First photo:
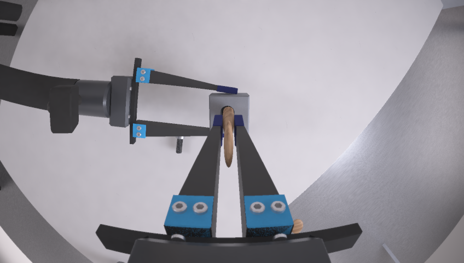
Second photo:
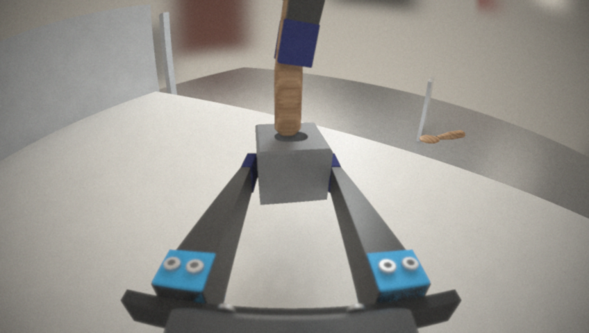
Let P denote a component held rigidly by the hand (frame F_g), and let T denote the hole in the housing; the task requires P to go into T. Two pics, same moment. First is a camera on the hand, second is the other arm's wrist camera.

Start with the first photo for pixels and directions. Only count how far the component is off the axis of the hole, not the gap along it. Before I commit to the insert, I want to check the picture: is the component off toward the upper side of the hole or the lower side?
It's off toward the upper side in the picture.
